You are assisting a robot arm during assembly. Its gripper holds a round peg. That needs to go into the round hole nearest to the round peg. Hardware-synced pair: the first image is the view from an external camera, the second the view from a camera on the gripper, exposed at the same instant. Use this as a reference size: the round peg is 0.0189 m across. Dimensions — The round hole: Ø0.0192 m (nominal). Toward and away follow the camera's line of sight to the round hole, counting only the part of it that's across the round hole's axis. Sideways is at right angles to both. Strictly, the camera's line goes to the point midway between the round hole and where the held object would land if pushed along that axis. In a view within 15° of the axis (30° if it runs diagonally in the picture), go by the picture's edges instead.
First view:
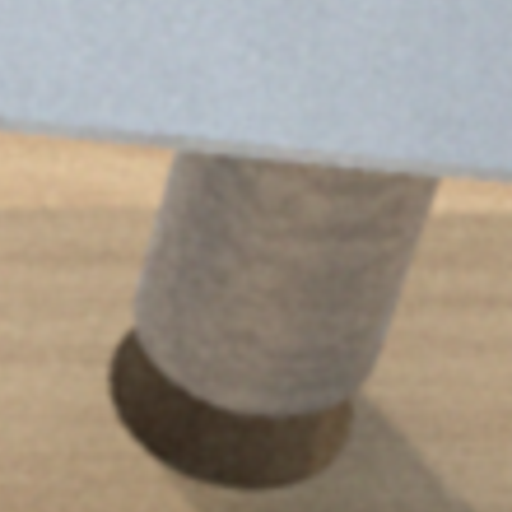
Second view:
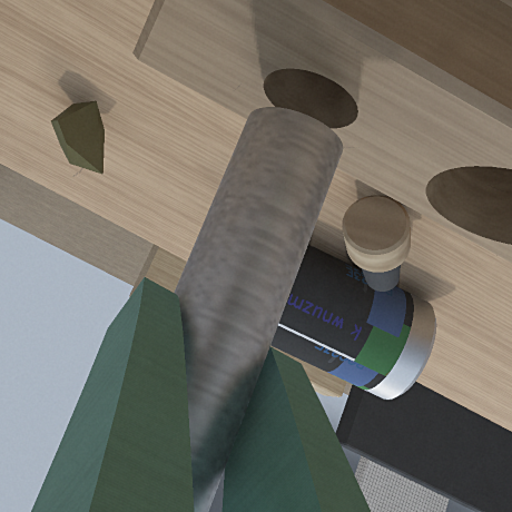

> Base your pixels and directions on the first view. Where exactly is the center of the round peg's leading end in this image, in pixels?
(256, 323)
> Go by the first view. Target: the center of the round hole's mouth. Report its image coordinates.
(230, 395)
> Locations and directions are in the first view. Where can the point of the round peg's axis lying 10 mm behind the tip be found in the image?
(286, 228)
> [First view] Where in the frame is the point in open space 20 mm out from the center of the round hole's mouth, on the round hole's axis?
(297, 214)
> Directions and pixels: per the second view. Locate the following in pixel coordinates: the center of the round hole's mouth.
(309, 100)
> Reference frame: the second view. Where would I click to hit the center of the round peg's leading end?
(294, 134)
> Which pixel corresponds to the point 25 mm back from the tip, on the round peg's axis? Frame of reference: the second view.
(247, 253)
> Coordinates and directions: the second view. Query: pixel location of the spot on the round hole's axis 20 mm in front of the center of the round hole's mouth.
(272, 188)
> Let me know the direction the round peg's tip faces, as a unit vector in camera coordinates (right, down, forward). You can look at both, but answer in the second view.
[0.38, -0.88, 0.28]
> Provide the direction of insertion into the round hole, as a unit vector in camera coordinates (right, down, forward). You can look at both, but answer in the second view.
[0.40, -0.86, 0.31]
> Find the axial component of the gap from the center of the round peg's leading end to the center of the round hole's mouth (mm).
8.1
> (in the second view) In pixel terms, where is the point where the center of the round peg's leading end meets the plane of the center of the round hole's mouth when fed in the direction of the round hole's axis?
(309, 100)
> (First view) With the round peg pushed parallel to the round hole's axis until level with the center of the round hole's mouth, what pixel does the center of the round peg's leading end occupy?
(230, 393)
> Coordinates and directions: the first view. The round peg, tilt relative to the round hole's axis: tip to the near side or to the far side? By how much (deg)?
0.9° to the near side
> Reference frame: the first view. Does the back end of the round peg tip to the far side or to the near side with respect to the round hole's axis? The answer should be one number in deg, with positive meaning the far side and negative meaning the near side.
0.9
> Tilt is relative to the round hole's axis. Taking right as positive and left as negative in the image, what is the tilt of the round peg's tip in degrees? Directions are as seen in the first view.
2.2°
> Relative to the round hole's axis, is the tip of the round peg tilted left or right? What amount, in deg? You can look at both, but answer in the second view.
1.1° left
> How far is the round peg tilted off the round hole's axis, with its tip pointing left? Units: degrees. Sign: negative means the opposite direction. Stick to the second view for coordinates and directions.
1.1
